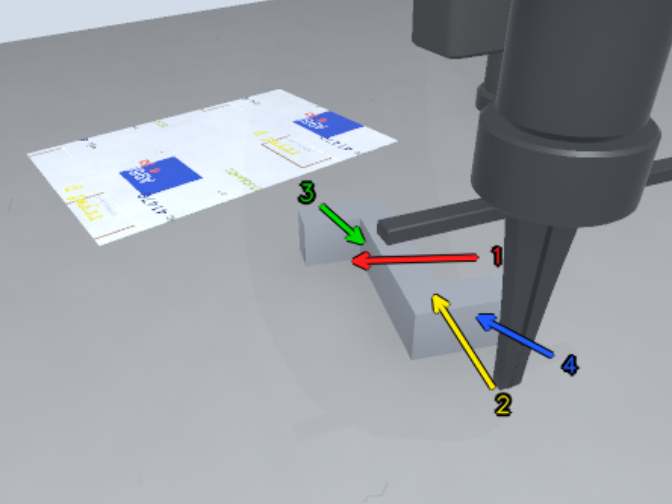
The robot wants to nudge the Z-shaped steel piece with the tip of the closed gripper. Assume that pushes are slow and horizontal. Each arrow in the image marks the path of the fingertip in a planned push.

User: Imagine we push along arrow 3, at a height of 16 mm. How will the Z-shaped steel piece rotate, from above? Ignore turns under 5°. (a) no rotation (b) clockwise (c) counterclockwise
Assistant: a
